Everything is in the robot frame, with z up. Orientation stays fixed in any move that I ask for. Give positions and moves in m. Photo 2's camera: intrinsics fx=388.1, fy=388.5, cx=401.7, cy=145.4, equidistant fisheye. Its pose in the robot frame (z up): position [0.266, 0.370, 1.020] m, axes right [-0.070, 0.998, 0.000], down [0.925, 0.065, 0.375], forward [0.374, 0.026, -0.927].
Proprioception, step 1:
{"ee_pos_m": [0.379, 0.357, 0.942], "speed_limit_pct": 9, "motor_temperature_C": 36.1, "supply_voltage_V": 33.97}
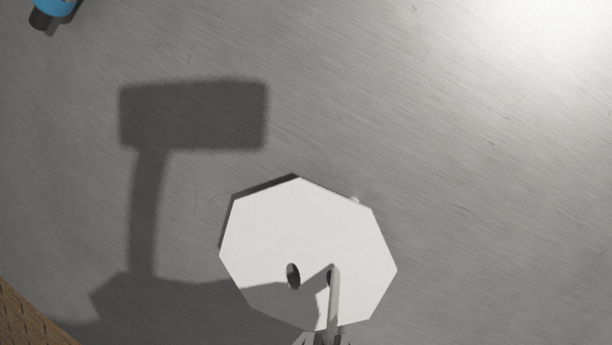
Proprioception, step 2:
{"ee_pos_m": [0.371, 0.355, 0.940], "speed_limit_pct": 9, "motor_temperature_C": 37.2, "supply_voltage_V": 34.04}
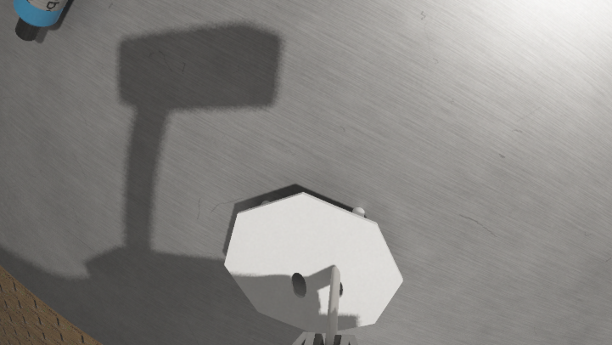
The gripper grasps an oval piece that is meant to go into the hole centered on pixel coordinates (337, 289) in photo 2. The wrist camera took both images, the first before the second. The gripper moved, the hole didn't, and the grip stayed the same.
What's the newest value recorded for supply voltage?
34.04 V

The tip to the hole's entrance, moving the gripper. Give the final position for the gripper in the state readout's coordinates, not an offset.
[0.380, 0.355, 0.938]

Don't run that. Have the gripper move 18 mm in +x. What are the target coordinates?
[0.389, 0.355, 0.940]
